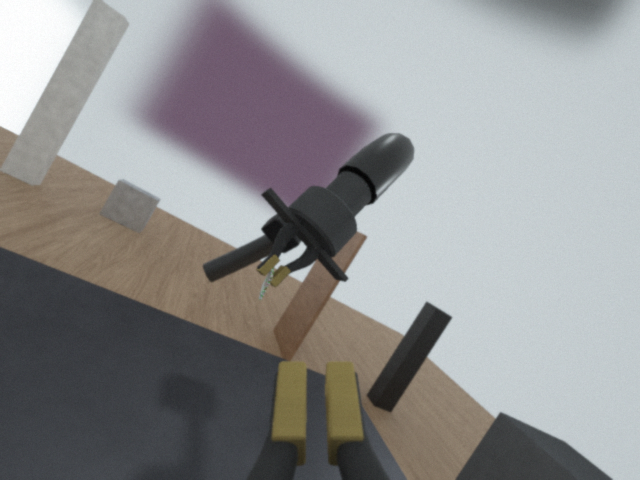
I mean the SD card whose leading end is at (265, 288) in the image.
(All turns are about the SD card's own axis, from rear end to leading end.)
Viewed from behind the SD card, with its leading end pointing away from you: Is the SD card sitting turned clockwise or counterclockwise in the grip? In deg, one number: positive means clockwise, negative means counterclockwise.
23
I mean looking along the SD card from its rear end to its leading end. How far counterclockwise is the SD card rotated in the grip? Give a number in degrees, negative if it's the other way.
-23
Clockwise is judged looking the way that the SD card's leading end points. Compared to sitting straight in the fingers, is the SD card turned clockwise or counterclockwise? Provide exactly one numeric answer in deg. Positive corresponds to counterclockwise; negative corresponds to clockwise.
-23
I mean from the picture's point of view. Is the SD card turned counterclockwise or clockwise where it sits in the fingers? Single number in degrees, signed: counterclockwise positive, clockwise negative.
23
